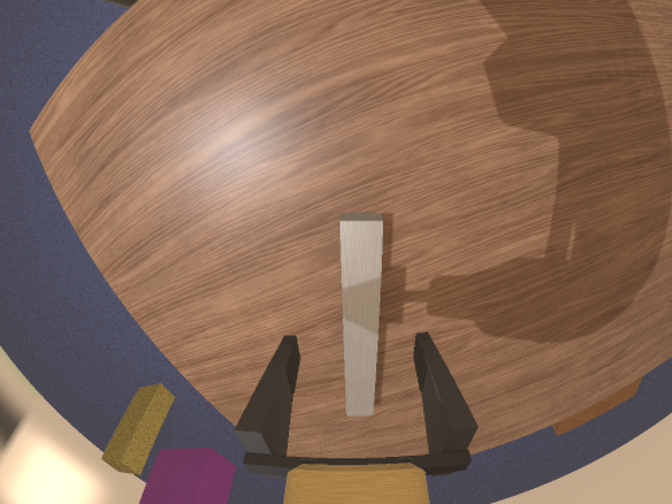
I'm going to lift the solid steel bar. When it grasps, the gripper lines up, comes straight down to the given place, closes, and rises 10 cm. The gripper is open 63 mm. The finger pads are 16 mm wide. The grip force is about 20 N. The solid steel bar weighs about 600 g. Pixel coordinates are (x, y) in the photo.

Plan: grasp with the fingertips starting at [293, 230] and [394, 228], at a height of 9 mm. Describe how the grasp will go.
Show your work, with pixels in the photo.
Way in: clear.
The fingers overlap it by 7 mm from their tips.
Width at the pads: 25 mm
Once gripped, the pads press on it head-on.
Weight: about 600 g
Center of mass: [360, 337], 89 mm horizontally from the middle of where it's gripped
That's more twist than the pads can resist.
Answer: It swings in the fingers, since they grip too far from its center of mass.
